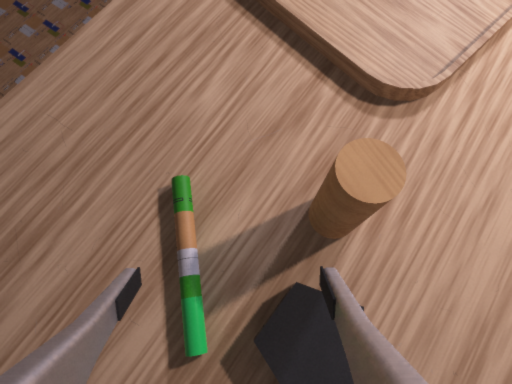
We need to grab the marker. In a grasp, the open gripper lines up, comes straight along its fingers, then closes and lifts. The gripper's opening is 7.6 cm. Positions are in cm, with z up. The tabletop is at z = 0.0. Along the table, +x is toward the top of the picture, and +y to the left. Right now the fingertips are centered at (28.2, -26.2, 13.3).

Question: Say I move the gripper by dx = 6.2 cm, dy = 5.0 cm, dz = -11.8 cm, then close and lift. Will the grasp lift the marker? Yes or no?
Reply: No

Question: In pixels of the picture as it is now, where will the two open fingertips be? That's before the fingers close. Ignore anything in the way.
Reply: (134, 210) and (227, 210)

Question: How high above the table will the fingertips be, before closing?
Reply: 1.6 cm

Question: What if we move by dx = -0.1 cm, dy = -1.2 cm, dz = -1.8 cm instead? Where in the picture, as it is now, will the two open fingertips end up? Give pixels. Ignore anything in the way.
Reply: (179, 280) and (338, 280)

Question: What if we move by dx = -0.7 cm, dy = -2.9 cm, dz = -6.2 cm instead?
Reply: (221, 297) and (349, 296)

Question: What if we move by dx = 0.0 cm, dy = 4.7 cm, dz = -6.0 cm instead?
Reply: (94, 285) and (222, 284)

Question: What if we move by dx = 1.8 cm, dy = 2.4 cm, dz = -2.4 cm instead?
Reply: (113, 243) and (261, 242)

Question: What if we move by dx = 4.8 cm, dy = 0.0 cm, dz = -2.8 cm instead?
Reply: (166, 191) and (304, 190)
